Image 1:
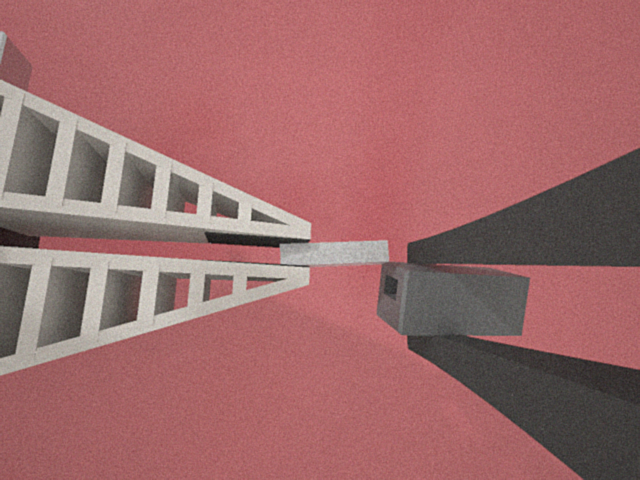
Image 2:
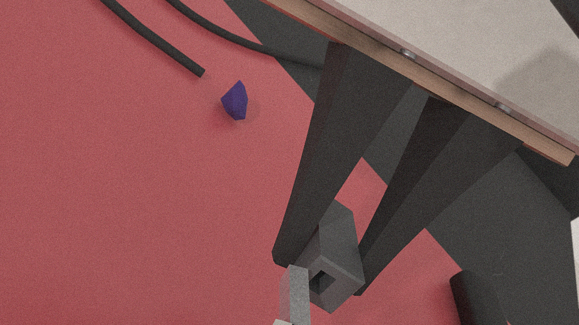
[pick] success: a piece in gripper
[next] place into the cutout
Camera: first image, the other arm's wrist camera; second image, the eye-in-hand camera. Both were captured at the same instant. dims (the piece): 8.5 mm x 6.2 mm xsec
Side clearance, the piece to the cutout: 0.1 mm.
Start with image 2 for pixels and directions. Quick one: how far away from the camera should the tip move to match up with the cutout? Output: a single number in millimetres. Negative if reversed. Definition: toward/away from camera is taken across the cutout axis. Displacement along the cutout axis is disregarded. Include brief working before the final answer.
Image 2: tip at [293, 275], cutout at [320, 282]
Image 1: tip at [384, 252], cutout at [390, 287]
Let g be the gap along the axis, d the offset away from image 2's camera, and s the offset to the right in image 2
s ≈ -8.4 mm
In image 2 it looks -2.8 mm out along the axis: 0.66 g + 0.75 d + 0.03 s = -2.8
In image 1 it looks 2.1 mm out along the axis: 0.9 g + 0.39 d - 0.2 s = 2.1
Solving: g = 3.1 mm, d = -6.2 mm
Answer: 6.2
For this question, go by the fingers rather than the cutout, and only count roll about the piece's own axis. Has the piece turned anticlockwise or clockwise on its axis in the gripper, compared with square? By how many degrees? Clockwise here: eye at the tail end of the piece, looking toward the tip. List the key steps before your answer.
Across its tip, its midline runs from [284, 272] to [302, 277]
Square in the fingers, that would run from [284, 272] to [302, 277]
So it's rolled about 0°
Answer: 0°
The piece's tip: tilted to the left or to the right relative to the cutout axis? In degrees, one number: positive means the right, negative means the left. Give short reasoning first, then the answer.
Tip at [293, 275]
10 mm back along its center line: [294, 301]
If it were straight, that would be at [293, 297]
The difference has a component of 0.5 px to the right
At about 3.39 px/mm, that's 0.5 / 3.39 = 0.1 mm
Its tail end leans asin(0.1 / 10) = 1° that way, so its tip points to the left
Answer: -1
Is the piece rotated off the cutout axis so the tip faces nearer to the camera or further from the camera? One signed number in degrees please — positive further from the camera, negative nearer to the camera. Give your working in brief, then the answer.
If it were straight, the piece would be seen about 41° from end-on
It's seen about 50° from end-on
Its tail end leans 50 - 41 = 9° further from the camera, so its tip points nearer to the camera
Answer: -9
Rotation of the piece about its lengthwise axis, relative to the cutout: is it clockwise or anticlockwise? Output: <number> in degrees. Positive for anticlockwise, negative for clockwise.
16
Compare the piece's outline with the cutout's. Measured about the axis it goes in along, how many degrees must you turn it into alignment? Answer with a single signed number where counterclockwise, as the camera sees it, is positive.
-16 degrees
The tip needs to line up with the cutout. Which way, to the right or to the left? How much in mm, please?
right, 8.4 mm
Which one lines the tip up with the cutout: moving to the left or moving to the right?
right
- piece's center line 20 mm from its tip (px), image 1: [319, 255]
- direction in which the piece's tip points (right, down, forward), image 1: [0.99, -0.03, 0.11]
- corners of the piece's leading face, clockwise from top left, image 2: [289, 264], [308, 269], [297, 285], [279, 280]
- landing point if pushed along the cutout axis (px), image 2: [293, 268]
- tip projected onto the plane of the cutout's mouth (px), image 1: [393, 253]
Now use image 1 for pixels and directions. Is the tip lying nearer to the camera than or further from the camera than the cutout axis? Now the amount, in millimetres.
nearer, 1.1 mm
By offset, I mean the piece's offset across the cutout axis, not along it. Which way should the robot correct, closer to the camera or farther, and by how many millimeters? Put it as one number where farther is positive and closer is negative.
+1.1 mm
